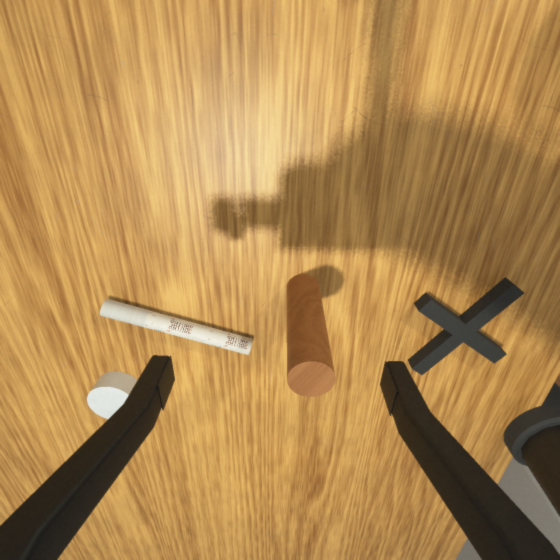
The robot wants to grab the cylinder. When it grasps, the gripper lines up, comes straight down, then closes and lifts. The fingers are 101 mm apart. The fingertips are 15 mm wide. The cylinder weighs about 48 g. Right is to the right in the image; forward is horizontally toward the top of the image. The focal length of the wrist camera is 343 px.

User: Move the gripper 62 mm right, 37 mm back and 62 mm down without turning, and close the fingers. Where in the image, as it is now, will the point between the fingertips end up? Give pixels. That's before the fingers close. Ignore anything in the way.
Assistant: [368, 347]

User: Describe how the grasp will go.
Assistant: A finger hits the cylinder on the way in.

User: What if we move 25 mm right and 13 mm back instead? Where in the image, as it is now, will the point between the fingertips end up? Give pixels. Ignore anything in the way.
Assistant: [328, 389]

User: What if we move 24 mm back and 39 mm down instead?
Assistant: [279, 353]

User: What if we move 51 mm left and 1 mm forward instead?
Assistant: [172, 368]

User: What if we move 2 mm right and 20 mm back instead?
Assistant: [281, 399]

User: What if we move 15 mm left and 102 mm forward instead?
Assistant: [233, 145]

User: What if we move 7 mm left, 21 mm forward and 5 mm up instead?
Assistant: [262, 343]

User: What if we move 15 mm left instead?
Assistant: [246, 370]

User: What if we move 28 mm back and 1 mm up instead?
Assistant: [277, 412]
